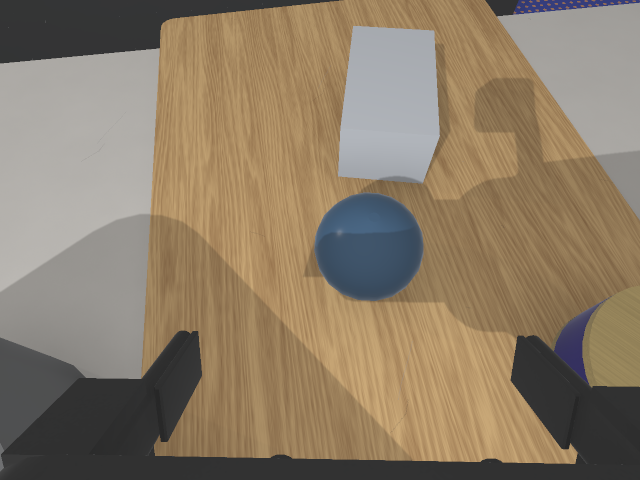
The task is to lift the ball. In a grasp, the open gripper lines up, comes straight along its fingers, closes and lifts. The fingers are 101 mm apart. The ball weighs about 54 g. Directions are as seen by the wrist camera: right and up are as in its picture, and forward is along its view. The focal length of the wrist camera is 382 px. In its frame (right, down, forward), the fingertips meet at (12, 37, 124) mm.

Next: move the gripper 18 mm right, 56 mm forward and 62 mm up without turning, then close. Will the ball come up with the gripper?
No.

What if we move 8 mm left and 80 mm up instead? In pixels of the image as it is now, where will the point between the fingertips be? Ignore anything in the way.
(332, 109)

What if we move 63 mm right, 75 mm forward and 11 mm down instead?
(464, 333)

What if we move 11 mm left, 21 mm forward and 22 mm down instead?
(322, 396)

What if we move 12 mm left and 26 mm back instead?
(318, 385)

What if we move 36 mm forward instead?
(347, 329)

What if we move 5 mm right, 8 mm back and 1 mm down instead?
(373, 366)

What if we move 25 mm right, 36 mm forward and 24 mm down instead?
(408, 387)
